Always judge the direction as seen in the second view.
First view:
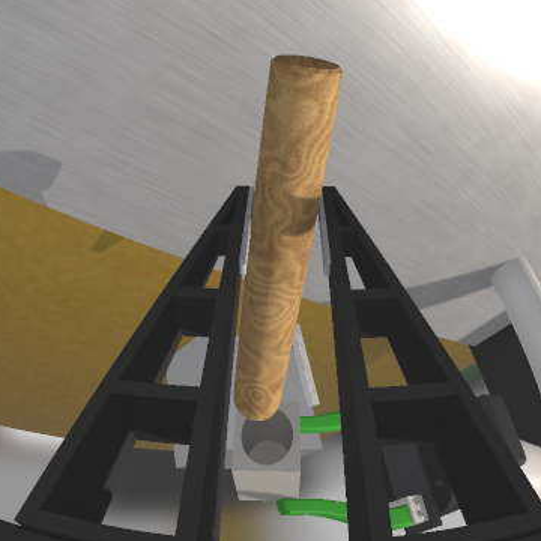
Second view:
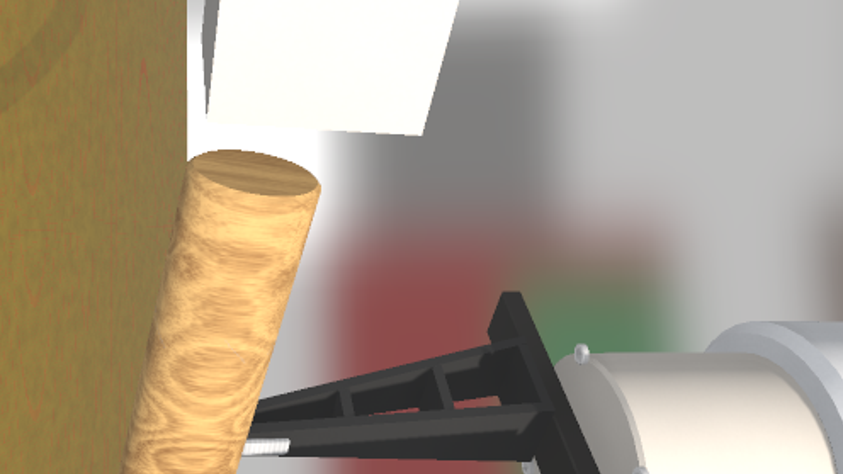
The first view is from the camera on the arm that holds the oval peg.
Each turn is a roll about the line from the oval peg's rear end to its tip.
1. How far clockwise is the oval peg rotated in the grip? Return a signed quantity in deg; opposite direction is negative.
-0.8
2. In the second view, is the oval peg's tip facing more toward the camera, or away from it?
toward
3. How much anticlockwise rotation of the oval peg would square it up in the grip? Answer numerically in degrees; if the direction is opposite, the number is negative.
-0.8
